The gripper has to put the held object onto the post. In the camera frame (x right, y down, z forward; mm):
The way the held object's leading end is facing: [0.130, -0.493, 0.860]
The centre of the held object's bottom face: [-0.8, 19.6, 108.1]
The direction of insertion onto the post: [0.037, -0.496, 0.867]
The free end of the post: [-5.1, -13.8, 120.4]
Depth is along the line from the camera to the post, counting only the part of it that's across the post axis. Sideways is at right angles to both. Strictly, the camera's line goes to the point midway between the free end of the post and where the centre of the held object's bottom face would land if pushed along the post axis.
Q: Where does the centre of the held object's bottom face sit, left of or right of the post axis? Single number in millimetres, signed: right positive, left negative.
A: 8
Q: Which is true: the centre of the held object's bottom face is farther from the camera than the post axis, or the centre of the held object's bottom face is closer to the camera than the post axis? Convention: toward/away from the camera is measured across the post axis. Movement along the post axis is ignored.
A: farther
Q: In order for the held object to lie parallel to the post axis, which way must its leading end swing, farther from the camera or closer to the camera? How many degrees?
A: farther, 1 degree
